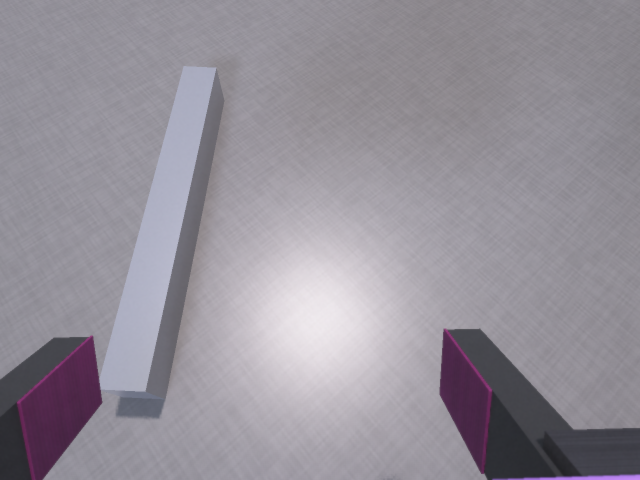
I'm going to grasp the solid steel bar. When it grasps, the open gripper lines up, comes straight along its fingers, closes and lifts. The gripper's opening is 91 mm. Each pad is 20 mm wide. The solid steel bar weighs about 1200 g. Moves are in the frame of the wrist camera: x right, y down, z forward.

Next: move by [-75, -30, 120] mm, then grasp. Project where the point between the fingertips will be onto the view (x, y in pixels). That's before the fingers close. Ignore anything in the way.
[159, 245]

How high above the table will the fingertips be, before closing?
31 mm

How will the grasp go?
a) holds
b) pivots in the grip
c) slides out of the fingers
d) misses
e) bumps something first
b
